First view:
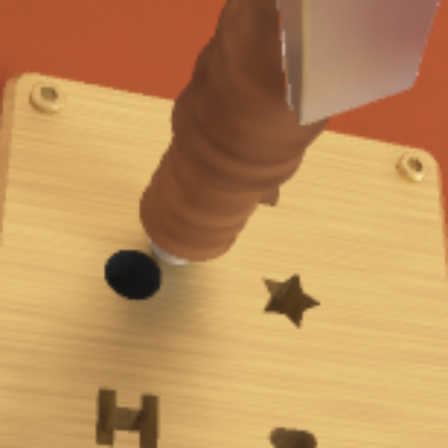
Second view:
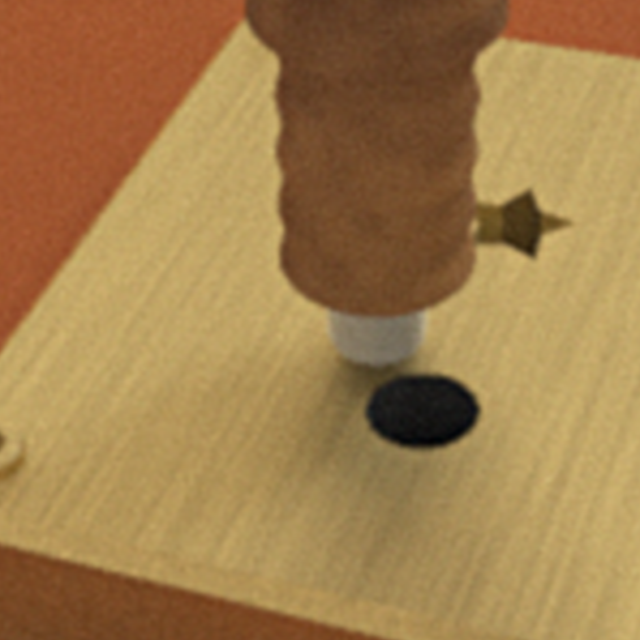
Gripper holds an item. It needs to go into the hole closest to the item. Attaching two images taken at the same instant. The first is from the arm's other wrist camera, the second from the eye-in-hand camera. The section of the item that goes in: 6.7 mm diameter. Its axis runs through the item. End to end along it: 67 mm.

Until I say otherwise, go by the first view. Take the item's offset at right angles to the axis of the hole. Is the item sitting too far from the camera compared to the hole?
Yes
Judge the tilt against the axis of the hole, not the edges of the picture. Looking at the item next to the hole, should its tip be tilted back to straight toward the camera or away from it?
Its tip should be tilted back toward the camera.
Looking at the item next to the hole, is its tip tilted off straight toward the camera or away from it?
Its tip is tilted off away from the camera.
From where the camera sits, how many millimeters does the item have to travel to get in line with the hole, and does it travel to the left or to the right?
3 mm, to the left
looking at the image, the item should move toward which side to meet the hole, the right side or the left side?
the left side
